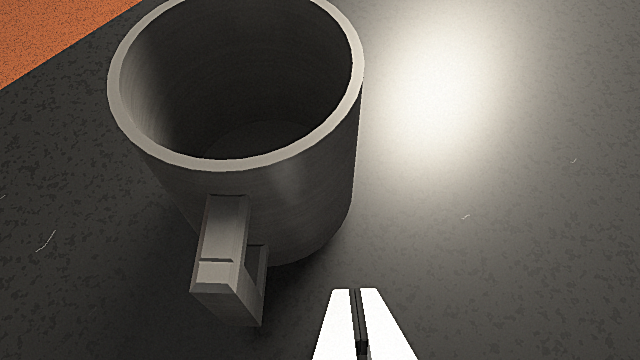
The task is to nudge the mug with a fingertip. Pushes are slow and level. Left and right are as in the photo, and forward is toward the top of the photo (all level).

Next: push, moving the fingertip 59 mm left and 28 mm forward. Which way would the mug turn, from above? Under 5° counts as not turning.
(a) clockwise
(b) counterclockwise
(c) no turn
a
